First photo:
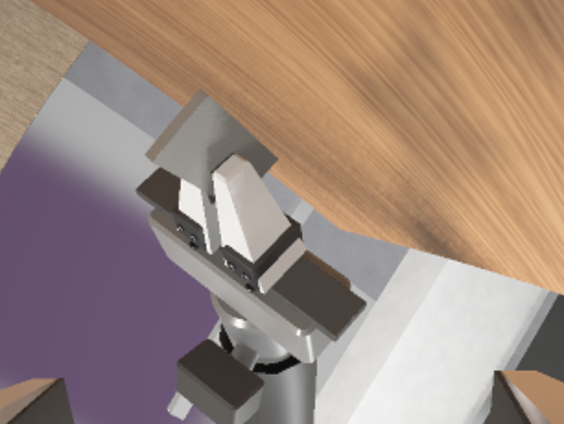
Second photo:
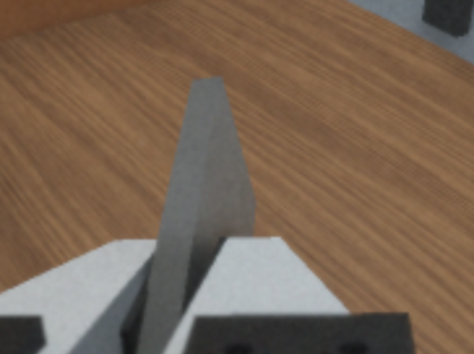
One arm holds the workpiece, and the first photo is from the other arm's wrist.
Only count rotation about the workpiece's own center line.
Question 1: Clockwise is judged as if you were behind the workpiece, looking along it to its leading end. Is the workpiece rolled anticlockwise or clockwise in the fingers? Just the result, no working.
Anticlockwise
